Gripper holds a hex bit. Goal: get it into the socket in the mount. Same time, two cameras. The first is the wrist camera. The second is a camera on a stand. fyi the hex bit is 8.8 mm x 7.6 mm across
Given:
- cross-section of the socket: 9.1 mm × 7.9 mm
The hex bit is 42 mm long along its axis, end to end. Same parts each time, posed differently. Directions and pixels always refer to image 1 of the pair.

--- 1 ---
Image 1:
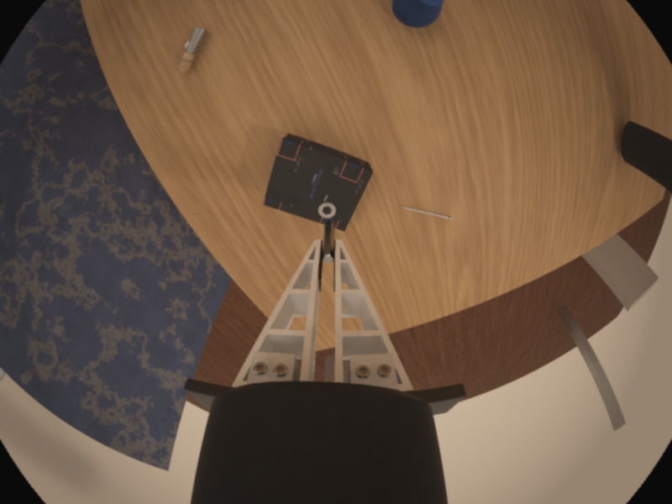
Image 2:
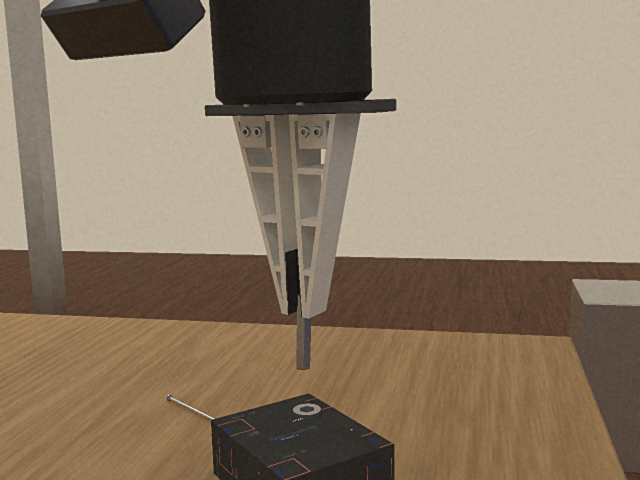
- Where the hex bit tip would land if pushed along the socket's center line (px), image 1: (329, 211)
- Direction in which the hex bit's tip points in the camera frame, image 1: [0.00, -0.66, 0.75]

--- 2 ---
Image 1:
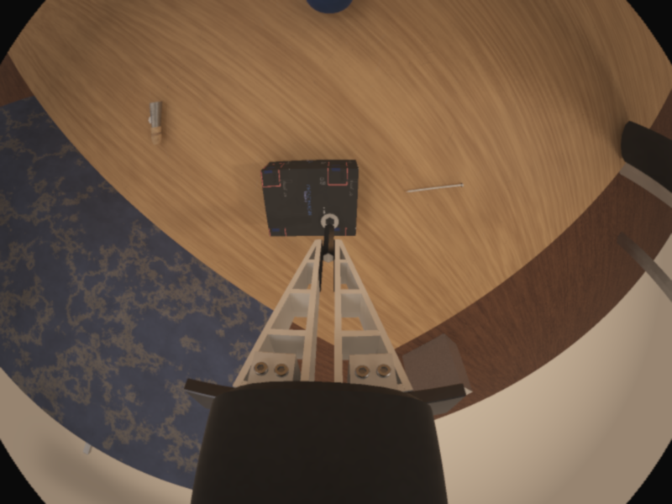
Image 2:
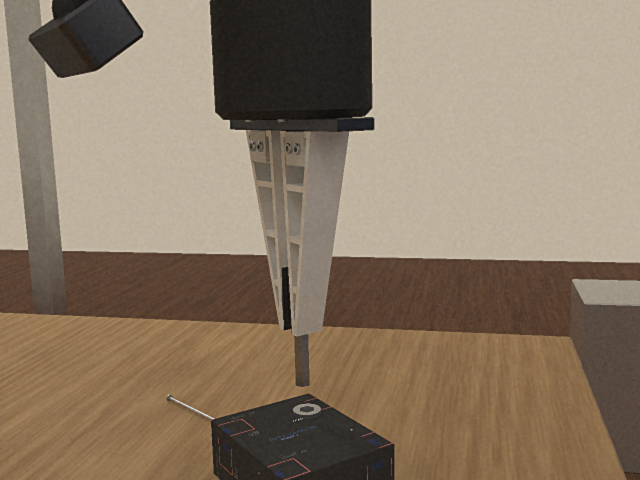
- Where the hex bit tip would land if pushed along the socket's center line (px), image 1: (329, 219)
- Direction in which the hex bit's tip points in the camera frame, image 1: [0.00, -0.57, 0.82]

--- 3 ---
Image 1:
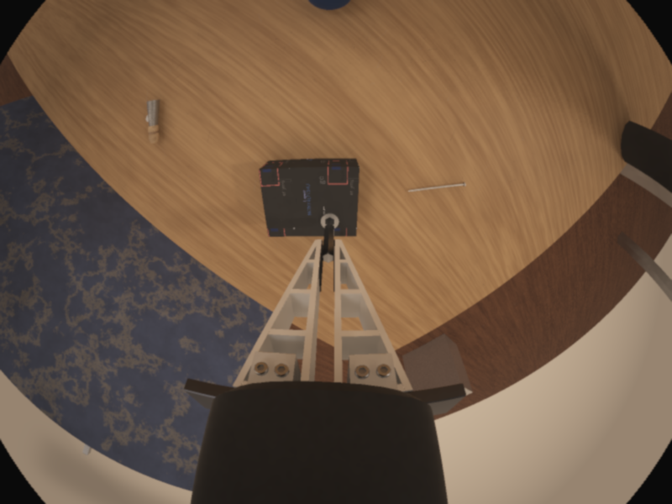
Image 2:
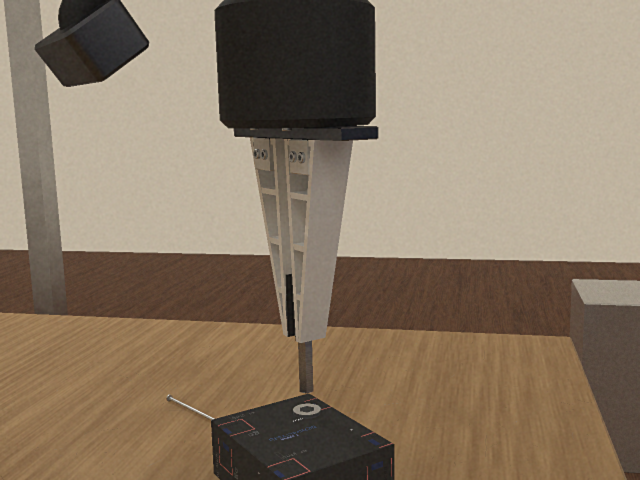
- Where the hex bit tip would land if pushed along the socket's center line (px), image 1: (329, 221)
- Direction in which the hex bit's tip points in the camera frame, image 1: [0.00, -0.57, 0.82]
